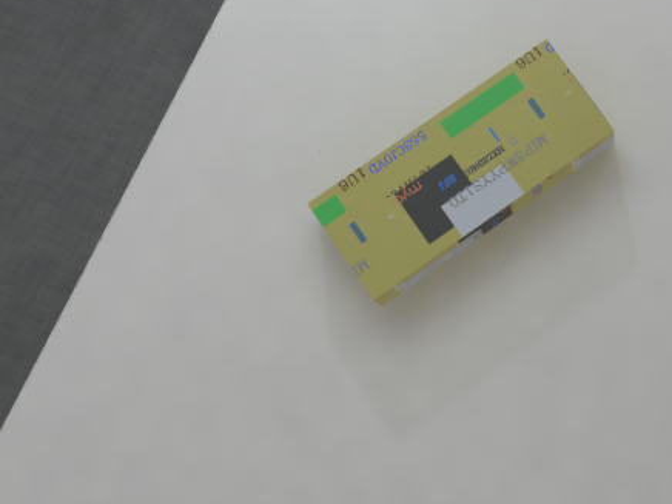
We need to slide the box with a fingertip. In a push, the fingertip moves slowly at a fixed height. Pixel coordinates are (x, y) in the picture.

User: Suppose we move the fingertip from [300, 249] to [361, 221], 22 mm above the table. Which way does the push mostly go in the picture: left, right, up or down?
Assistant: right

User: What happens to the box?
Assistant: It slides along with almost no turn.
